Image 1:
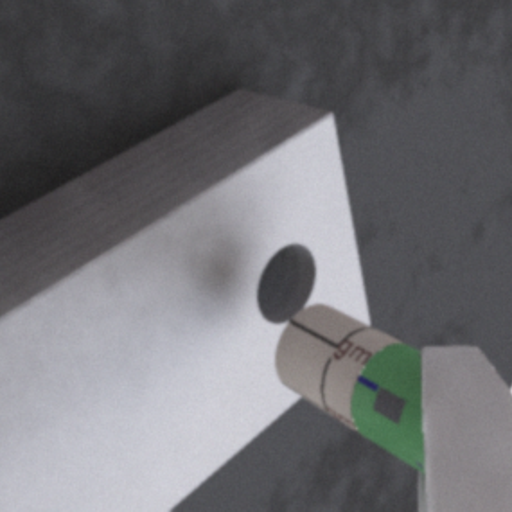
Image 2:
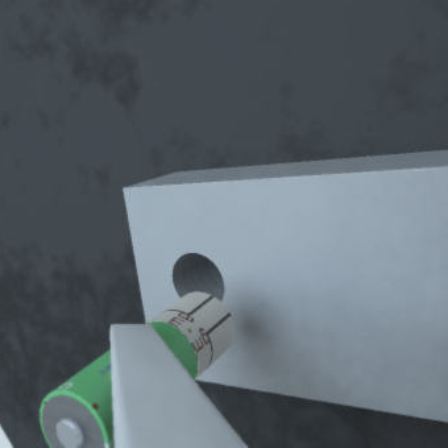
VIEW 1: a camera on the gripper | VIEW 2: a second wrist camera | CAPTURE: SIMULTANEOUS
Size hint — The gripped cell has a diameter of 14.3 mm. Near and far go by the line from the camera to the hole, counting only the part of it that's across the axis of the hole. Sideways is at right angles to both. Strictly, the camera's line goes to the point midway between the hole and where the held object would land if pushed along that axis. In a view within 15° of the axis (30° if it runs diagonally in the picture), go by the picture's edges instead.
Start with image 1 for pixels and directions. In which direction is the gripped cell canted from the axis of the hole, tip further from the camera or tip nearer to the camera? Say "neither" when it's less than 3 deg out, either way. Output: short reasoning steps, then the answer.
If it were straight, the gripped cell would be seen about 52° from end-on
It's seen about 47° from end-on
Its rear end leans 52 - 47 = 5° nearer to the camera, so its tip points further from the camera
Answer: further

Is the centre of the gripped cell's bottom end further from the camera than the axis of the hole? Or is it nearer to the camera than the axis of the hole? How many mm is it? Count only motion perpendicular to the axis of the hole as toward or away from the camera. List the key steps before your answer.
Image 1: tip at (308, 346), hole at (287, 283)
Image 2: tip at (205, 322), hole at (197, 282)
Let g be the gap along the axis, d the offset away from image 1's camera, and s the offset downward in image 1
s ≈ 8.0 mm
In image 1 it looks 7.0 mm out along the axis: 0.76 g + 0.65 d - 0.02 s = 7.0
In image 2 it looks 8.3 mm across the axis (down is positive): -0.96 d - 0.28 s = 8.3
Solving: g = 18.8 mm, d = -11.0 mm
Answer: nearer, 11.0 mm
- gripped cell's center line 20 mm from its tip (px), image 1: (397, 396)
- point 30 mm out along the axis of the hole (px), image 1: (416, 340)
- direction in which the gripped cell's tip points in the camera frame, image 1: [-0.64, -0.15, 0.76]
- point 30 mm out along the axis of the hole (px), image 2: (124, 319)
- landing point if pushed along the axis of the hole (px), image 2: (247, 297)
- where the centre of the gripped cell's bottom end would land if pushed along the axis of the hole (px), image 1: (231, 308)
